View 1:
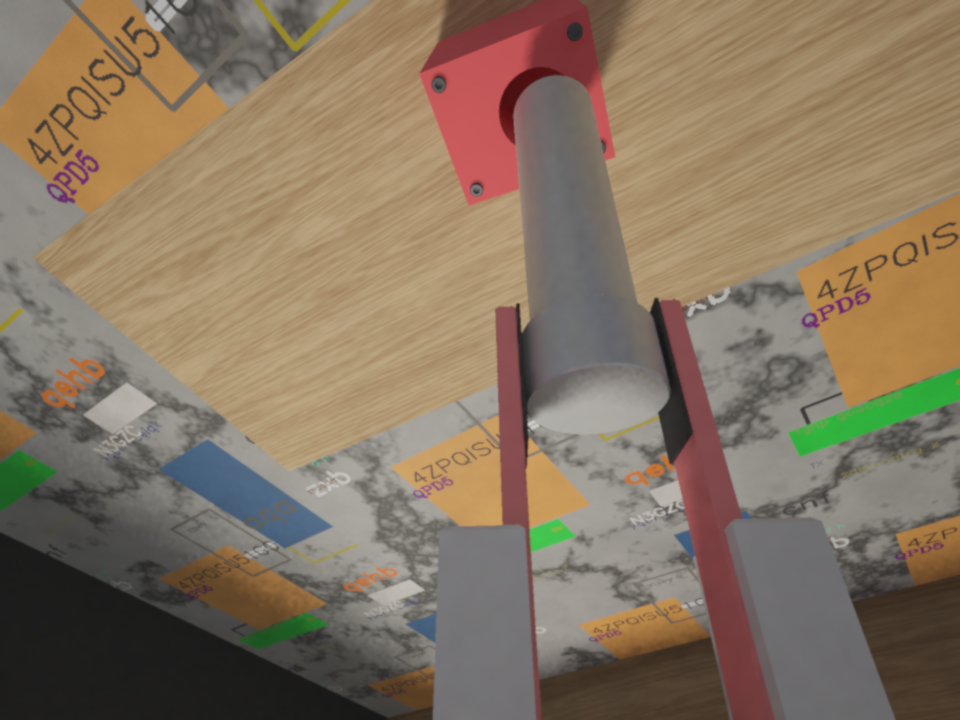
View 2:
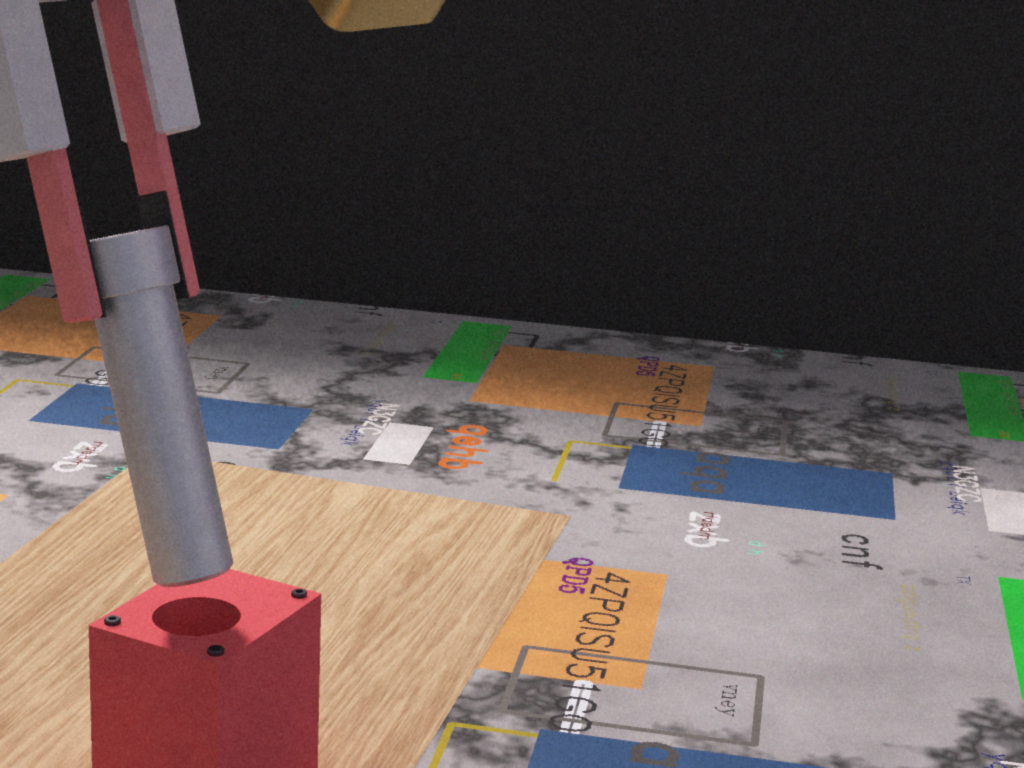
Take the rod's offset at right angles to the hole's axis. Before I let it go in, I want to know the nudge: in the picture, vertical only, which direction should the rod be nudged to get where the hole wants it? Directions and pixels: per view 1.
Down

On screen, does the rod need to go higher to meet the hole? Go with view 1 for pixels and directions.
No

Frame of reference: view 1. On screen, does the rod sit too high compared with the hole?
Yes

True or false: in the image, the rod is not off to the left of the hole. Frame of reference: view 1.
True

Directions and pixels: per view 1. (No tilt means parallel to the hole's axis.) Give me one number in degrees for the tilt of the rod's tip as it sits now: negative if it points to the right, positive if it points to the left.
+1.9°

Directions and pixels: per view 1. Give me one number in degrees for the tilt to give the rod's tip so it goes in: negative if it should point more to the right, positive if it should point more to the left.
-1.9°

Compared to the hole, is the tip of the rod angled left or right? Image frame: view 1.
Left.

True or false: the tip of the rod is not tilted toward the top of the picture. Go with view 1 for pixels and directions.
False

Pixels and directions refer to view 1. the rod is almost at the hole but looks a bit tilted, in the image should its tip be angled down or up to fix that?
its tip should be angled down.
